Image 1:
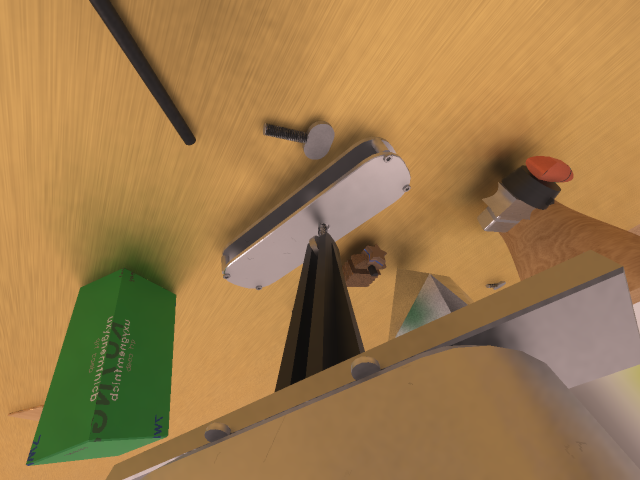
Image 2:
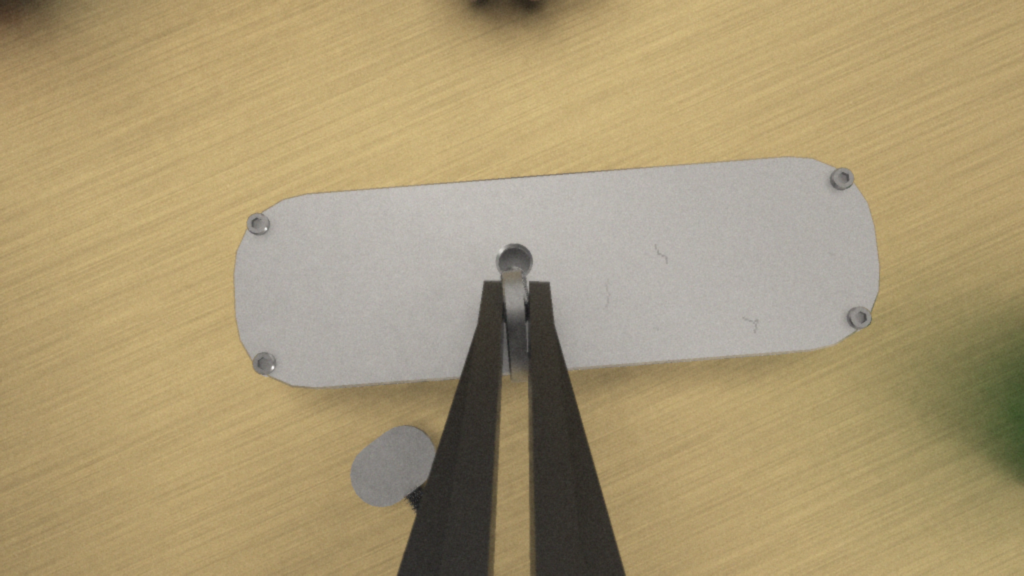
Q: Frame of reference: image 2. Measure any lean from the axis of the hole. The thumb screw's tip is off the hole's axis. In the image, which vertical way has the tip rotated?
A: Up
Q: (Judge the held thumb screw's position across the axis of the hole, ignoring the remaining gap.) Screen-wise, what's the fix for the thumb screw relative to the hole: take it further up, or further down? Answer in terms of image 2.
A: Take it further up on the screen.
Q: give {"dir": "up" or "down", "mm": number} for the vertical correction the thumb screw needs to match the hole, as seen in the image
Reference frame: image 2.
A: {"dir": "up", "mm": 3.3}
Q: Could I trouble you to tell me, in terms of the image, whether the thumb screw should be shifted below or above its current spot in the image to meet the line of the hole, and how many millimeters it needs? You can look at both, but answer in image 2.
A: Above, 3.3 mm
